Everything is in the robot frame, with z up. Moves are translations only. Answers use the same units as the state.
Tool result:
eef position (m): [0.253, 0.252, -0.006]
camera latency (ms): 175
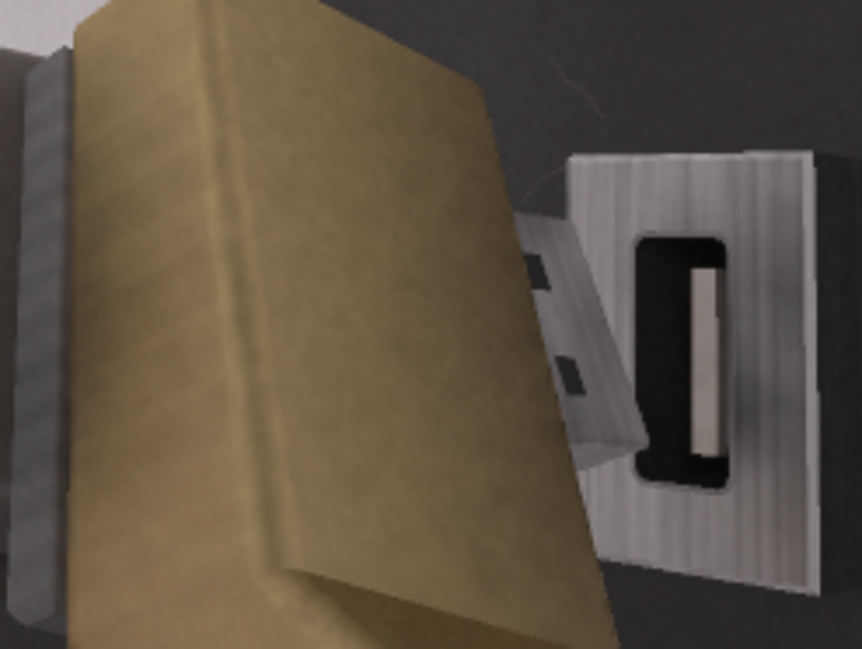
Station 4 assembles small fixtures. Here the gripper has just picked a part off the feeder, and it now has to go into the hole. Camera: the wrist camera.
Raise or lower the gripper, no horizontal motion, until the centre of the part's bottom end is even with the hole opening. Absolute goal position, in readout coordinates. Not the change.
[0.253, 0.252, -0.012]
